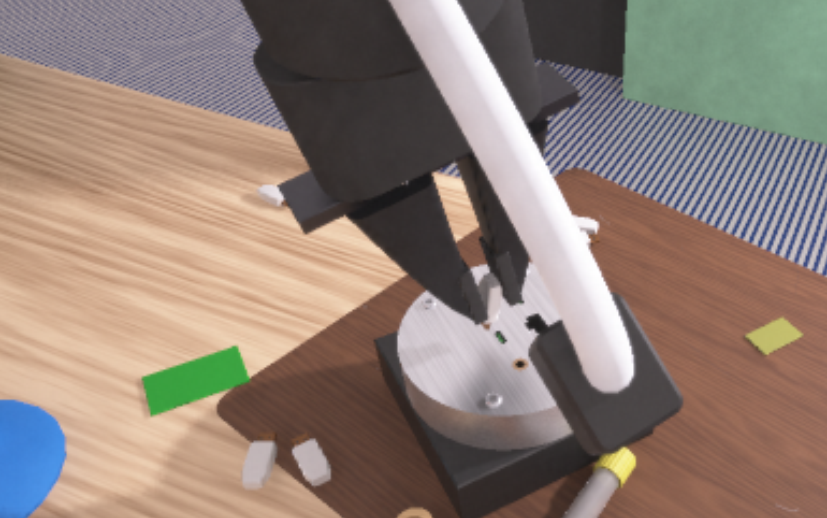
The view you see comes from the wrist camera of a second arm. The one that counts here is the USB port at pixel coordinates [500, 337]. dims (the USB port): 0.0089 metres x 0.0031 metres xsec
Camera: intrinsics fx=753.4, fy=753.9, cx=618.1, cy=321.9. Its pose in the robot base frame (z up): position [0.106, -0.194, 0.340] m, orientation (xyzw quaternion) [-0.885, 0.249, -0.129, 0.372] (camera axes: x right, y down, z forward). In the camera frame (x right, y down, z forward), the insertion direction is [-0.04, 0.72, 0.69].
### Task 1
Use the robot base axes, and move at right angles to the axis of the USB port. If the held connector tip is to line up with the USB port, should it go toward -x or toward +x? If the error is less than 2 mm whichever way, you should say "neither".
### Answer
+x
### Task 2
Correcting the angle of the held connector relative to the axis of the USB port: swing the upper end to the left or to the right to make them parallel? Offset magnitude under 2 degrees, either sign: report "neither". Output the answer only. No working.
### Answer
left
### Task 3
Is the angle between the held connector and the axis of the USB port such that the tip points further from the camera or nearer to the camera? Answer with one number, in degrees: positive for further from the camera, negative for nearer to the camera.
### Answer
8.3
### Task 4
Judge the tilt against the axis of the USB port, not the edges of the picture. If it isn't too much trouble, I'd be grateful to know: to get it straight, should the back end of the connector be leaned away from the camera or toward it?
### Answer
Away
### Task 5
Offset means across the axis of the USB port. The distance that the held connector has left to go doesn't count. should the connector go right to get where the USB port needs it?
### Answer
yes
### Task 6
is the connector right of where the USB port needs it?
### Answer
no
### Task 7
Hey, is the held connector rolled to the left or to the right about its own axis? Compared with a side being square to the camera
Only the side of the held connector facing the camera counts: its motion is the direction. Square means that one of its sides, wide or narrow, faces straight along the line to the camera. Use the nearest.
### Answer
right
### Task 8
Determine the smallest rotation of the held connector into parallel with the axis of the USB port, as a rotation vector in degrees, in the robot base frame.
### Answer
[-12, -7, 0]
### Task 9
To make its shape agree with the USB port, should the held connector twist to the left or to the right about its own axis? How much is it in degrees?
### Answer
Can't tell exactly from this view: somewhere between 22.0 degrees left and 18.0 degrees right. I'd look again from closer, or from another side.
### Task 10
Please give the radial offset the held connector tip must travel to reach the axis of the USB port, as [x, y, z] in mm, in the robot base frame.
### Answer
[6.1, -2.9, 0.0]
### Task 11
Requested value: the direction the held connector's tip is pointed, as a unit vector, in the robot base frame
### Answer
[-0.12, 0.20, -0.97]
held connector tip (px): [484, 323]
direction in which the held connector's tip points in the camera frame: [-0.25, 0.62, 0.74]
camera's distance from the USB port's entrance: 34.8 cm
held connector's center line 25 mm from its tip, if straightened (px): [479, 281]
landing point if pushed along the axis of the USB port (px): [485, 338]
